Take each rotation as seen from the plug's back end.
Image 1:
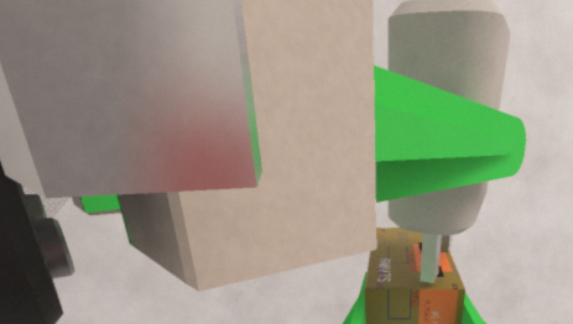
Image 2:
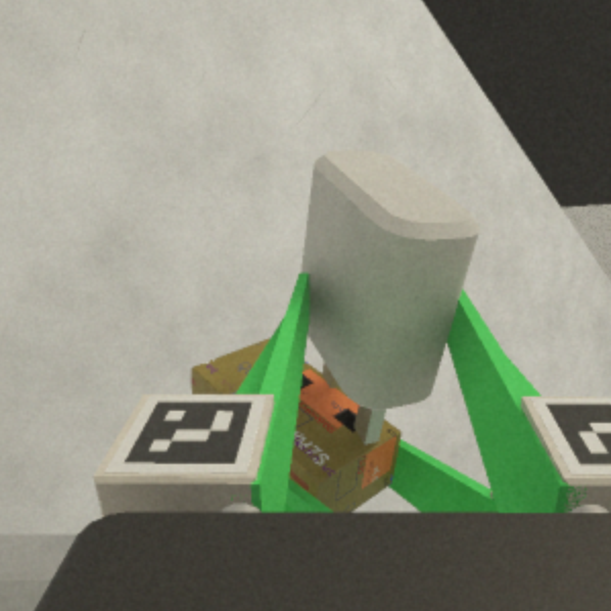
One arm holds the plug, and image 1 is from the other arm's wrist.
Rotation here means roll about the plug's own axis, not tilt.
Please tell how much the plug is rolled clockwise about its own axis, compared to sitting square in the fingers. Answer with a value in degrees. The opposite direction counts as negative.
-24
